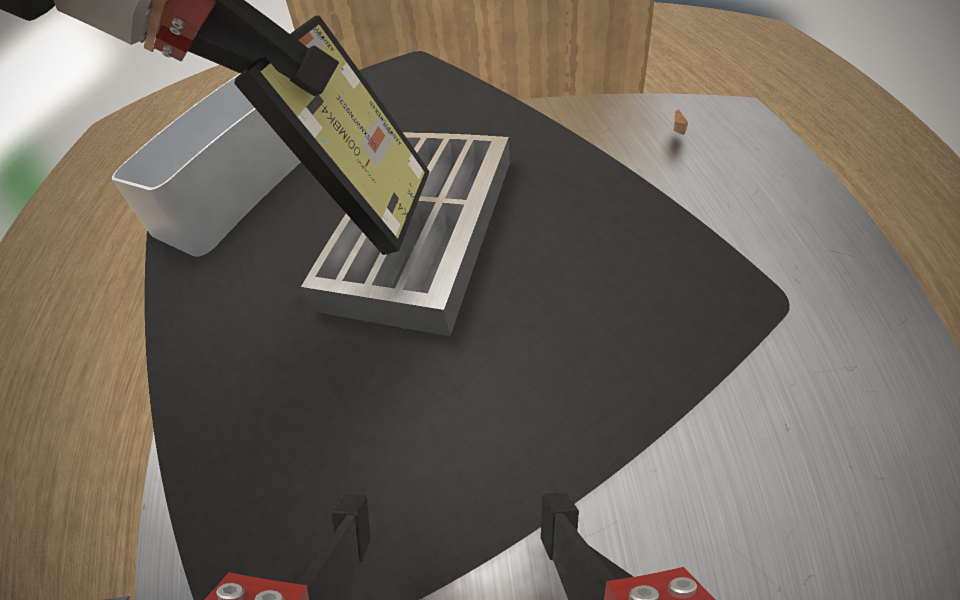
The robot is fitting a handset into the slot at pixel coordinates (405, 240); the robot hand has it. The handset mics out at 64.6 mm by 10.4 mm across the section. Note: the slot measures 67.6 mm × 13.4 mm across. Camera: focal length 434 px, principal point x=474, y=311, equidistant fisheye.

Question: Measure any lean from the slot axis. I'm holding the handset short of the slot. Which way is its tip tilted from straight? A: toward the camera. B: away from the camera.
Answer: A
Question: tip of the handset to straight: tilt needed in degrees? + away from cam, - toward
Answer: +9°
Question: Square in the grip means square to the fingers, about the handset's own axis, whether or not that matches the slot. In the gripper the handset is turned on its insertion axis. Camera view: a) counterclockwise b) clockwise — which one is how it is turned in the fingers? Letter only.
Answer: a
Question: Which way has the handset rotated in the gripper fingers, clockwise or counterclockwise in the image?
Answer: Counterclockwise
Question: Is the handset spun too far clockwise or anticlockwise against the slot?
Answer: anticlockwise
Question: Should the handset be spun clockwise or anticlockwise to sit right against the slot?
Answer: clockwise
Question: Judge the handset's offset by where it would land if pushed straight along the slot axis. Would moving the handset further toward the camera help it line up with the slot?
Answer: Yes
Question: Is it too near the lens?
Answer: No
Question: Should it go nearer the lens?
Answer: Yes
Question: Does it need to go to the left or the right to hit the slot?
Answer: left
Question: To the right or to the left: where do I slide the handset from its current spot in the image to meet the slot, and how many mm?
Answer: To the left, 6 mm
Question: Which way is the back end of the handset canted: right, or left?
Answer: It's canted left.
